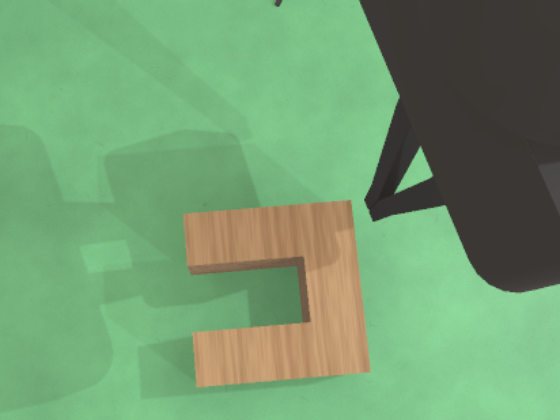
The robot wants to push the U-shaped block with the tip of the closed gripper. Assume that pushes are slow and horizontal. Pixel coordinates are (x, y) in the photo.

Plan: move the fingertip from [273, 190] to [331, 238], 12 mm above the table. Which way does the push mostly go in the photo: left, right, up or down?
right

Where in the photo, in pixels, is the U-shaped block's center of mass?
[282, 294]

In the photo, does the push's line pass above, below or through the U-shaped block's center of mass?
Above it

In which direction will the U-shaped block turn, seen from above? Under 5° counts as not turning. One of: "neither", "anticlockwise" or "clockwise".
clockwise
